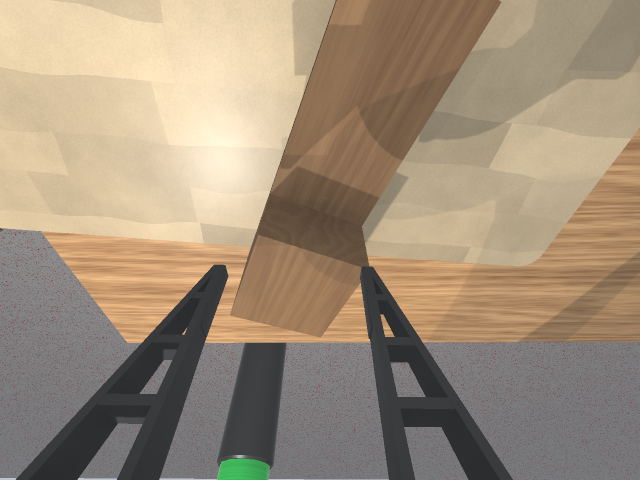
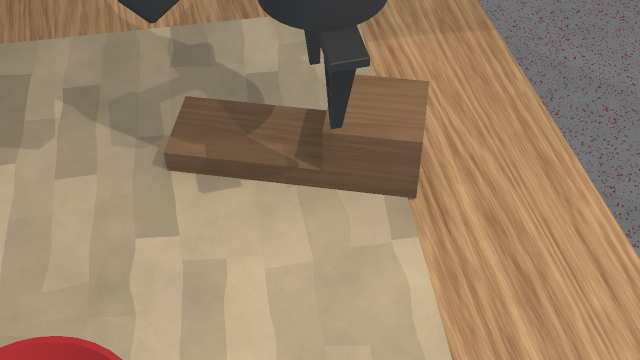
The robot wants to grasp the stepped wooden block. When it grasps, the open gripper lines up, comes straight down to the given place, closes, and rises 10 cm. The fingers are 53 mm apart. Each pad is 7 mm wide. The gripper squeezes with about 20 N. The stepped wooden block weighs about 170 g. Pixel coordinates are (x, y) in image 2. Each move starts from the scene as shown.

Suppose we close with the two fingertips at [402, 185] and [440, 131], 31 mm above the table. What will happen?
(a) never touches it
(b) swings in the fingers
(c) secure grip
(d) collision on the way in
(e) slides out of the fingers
e

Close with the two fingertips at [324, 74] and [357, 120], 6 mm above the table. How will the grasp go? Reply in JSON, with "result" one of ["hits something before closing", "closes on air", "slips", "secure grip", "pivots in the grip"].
{"result": "hits something before closing"}

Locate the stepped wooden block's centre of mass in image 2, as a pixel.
[329, 137]
